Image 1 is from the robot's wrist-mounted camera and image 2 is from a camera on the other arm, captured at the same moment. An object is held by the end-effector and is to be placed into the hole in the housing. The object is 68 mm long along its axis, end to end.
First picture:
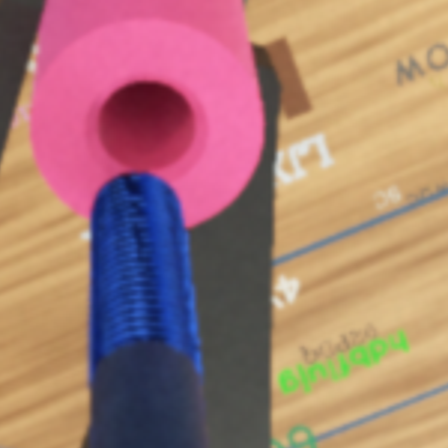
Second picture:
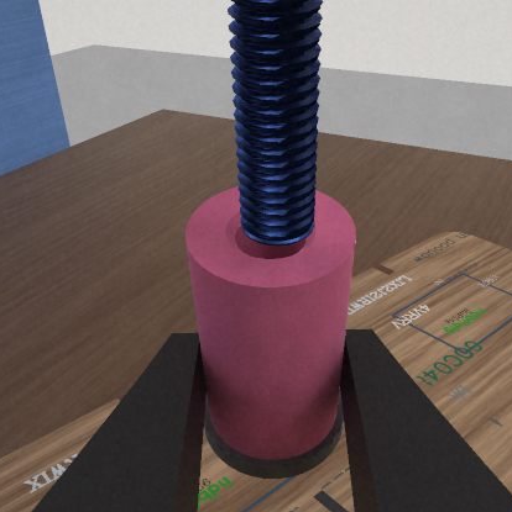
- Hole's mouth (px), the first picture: x=146, y=131
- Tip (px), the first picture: x=136, y=211
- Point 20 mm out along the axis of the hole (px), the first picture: x=150, y=223
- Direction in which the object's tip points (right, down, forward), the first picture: [-0.06, -0.53, 0.84]
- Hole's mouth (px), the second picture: x=270, y=229
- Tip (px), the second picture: x=277, y=226
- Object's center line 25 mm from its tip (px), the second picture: x=275, y=28
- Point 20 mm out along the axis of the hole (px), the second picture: x=268, y=100
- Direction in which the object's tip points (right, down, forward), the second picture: [0.00, 0.75, 0.67]
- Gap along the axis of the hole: 5.6 mm
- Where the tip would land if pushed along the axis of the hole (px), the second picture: x=278, y=258
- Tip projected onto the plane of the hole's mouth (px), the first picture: x=135, y=186

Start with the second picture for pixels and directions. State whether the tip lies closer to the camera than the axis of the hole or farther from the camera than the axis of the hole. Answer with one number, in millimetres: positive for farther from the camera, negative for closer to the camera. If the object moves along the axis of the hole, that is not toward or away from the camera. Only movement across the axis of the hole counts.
-6.6

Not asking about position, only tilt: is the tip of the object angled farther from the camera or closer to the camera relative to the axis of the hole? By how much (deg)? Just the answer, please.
Closer, 3.3 degrees

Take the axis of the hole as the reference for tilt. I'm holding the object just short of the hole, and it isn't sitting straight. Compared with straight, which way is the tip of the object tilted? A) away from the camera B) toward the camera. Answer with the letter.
B
